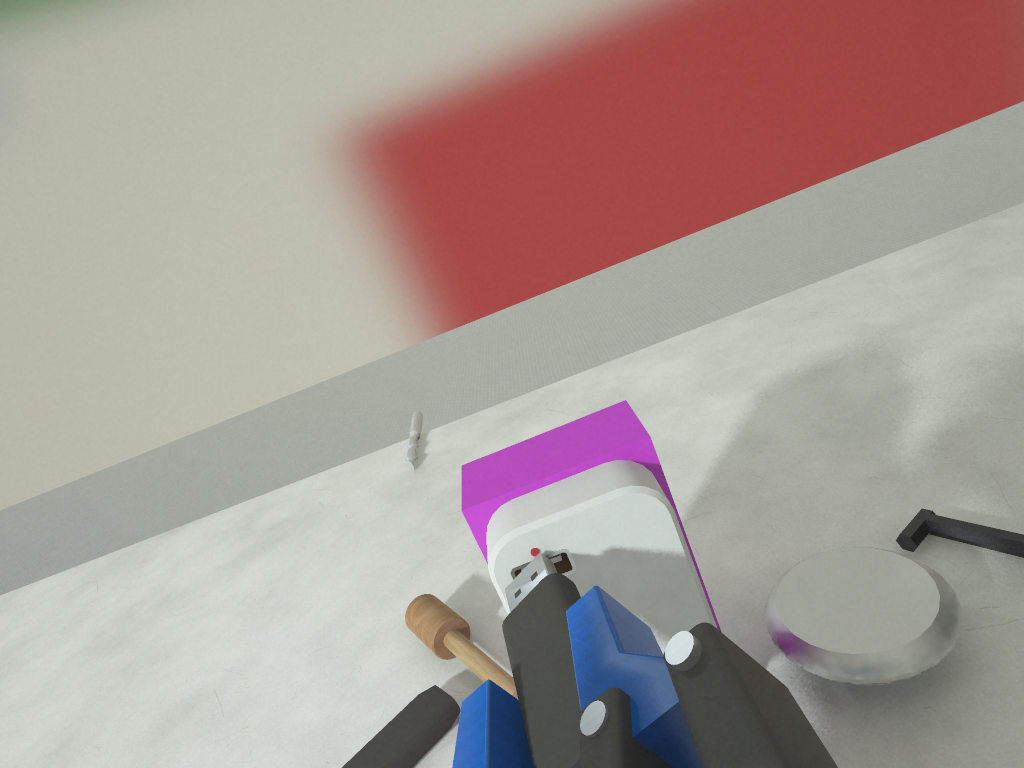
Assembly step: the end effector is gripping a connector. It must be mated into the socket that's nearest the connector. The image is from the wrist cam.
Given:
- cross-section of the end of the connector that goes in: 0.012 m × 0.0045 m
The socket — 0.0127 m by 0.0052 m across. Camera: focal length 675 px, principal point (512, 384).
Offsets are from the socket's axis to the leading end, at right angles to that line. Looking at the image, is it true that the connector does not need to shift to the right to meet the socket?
No

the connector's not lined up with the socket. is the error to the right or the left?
to the left

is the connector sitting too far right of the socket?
no

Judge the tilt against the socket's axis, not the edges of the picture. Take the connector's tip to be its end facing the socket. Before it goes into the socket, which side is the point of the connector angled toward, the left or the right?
It's angled toward the left.

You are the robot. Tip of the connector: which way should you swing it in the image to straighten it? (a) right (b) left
a

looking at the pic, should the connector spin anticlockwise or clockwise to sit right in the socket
clockwise

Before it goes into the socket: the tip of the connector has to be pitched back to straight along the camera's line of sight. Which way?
Toward the lens

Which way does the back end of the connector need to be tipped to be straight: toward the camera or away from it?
The back end needs to be tipped away from the camera.
